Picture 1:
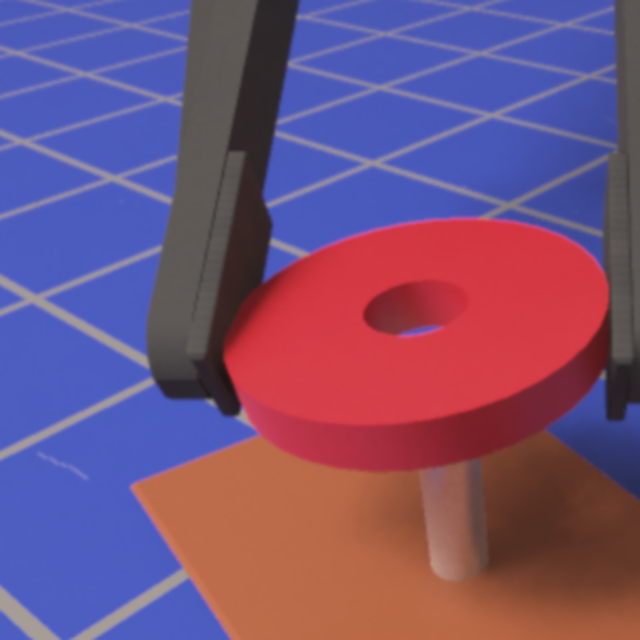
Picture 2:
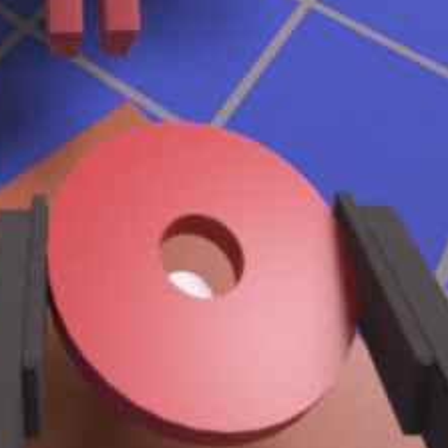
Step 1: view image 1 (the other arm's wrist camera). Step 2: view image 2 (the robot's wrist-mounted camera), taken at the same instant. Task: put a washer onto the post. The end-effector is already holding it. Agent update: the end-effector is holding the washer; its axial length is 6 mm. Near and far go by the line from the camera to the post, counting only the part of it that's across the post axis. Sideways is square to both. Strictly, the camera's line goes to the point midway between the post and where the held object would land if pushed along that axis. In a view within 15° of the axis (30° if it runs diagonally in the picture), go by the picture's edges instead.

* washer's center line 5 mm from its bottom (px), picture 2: (200, 258)
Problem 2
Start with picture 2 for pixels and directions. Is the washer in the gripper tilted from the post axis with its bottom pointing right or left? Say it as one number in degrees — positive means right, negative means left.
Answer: -3
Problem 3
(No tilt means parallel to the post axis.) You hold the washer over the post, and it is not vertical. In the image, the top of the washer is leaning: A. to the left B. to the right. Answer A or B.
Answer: B
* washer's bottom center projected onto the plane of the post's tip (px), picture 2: (191, 282)
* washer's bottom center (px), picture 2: (193, 274)
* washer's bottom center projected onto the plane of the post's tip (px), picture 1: (427, 374)
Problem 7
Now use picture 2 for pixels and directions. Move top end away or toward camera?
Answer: toward
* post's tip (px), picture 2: (185, 300)
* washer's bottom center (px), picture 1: (425, 354)
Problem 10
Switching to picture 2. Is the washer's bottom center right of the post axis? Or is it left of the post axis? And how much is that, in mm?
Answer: right, 0.1 mm
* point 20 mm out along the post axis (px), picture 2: (203, 237)
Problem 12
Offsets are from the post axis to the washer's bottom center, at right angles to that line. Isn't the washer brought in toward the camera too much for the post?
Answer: No
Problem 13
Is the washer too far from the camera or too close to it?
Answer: Too far from the camera, by 2.7 mm.
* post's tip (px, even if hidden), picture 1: (439, 362)
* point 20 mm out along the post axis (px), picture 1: (422, 193)
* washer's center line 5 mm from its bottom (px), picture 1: (417, 315)
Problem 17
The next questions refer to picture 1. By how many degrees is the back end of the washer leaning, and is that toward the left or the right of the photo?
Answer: 5°, toward the left.
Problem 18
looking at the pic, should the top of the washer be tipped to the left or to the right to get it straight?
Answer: right
